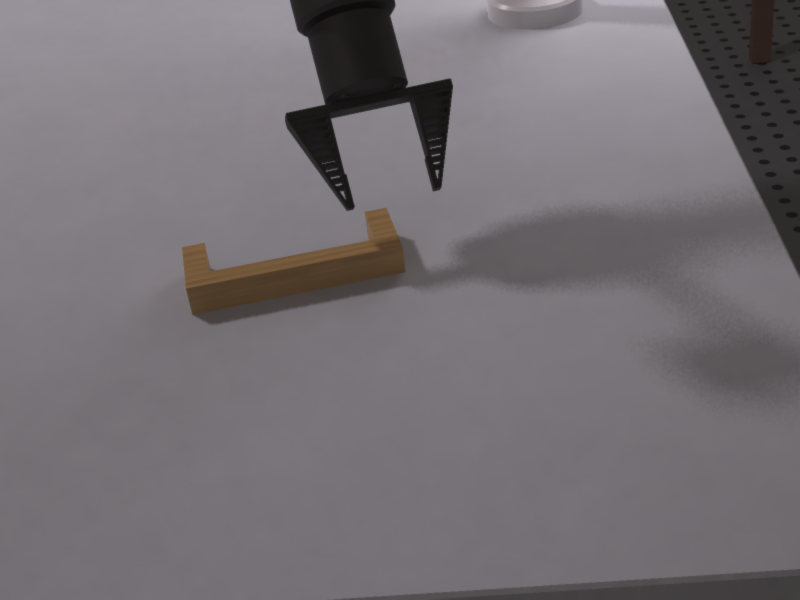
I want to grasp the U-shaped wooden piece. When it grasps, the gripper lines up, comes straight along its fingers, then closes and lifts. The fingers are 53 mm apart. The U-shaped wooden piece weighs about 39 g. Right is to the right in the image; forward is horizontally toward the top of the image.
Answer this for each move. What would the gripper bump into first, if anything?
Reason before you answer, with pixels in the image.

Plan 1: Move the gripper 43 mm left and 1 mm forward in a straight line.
Path of the gripper's tip: (394, 199) to (328, 204)
Height above the table: 42 mm to 42 mm
Nothing is in the way.
Answer: Nothing
